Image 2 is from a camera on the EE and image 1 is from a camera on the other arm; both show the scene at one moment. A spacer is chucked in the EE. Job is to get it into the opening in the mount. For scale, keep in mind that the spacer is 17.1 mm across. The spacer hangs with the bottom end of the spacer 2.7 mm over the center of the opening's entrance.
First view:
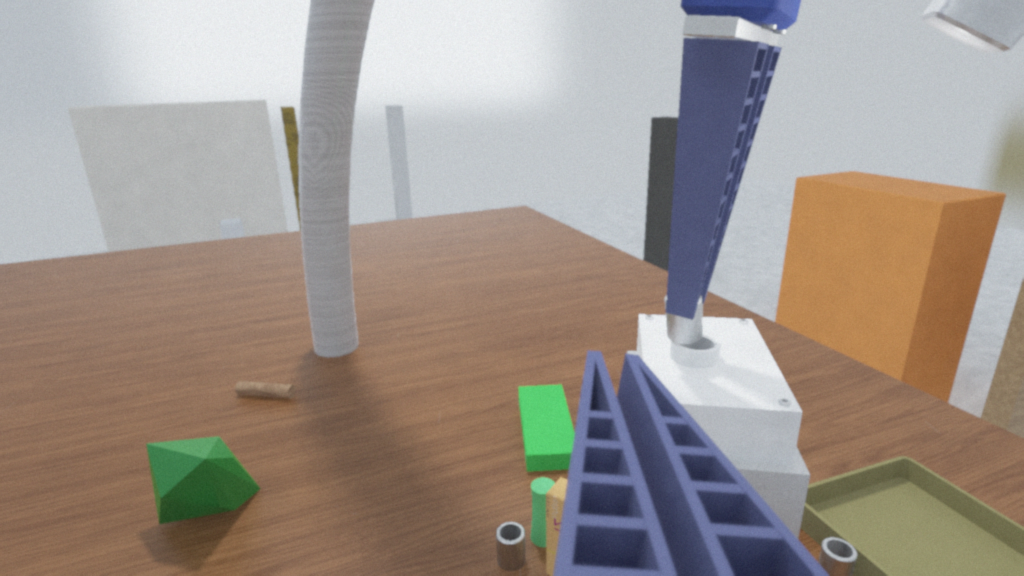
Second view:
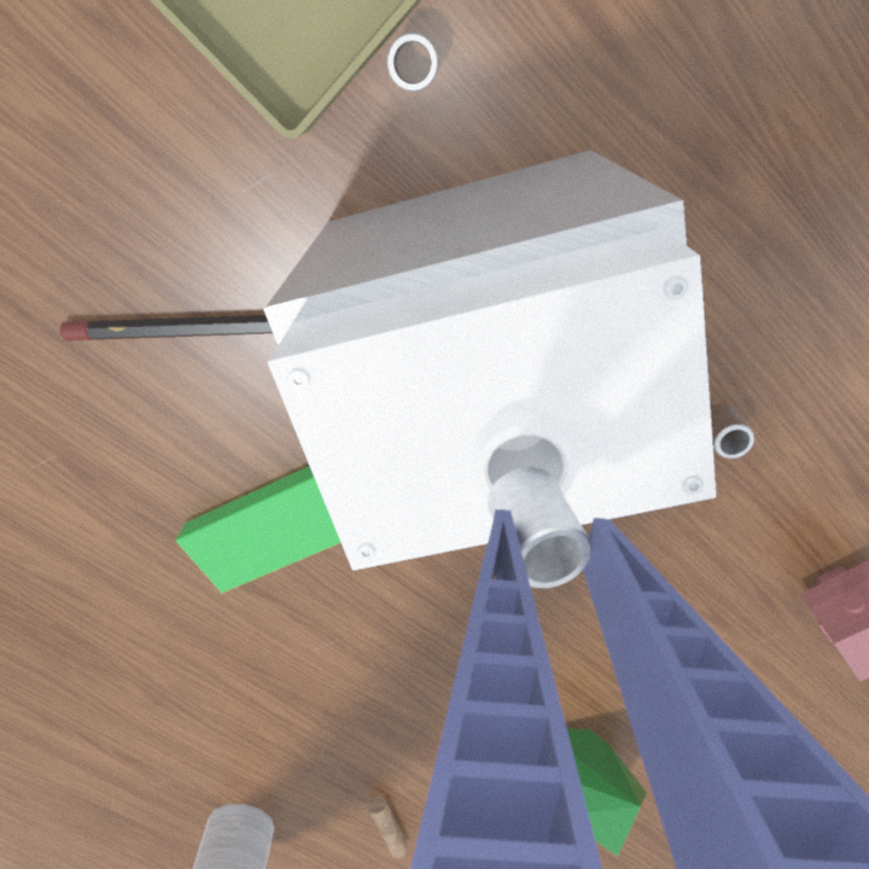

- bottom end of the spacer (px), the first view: [684, 334]
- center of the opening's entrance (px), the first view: [695, 341]
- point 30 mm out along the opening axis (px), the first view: [701, 283]
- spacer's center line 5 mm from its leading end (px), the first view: [684, 325]
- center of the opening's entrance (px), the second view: [525, 470]
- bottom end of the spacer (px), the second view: [522, 497]
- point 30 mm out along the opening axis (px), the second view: [543, 553]
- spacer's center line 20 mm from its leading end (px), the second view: [551, 556]
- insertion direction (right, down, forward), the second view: [0.01, -0.49, 0.87]
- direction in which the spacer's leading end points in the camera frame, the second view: [-0.19, -0.54, 0.82]
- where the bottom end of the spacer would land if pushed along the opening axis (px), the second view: [521, 490]
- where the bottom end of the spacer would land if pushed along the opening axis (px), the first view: [684, 338]

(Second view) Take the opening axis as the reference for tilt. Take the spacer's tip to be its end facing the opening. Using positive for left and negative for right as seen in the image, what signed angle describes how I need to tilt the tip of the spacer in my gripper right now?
-10°

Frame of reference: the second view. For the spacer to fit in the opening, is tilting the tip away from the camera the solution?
Yes

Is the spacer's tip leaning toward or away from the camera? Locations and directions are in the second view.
It's leaning toward the camera.

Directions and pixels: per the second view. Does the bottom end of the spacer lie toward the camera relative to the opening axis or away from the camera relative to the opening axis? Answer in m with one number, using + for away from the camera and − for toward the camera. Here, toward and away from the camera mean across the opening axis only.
0.0053

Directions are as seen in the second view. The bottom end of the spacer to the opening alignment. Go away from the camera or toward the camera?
toward

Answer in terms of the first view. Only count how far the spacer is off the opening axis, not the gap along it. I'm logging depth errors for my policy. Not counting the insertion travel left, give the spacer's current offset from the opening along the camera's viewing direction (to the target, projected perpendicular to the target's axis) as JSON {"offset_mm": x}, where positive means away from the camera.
{"offset_mm": 1.2}

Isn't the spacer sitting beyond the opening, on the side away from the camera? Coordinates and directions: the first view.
Yes
